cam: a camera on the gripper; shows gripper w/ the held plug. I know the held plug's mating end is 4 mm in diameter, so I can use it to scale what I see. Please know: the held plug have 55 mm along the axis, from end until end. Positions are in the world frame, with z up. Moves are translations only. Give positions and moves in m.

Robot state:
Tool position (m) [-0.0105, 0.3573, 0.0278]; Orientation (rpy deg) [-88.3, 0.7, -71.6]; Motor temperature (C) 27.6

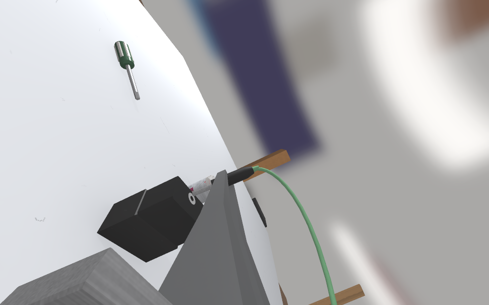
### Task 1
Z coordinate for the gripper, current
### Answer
0.0278
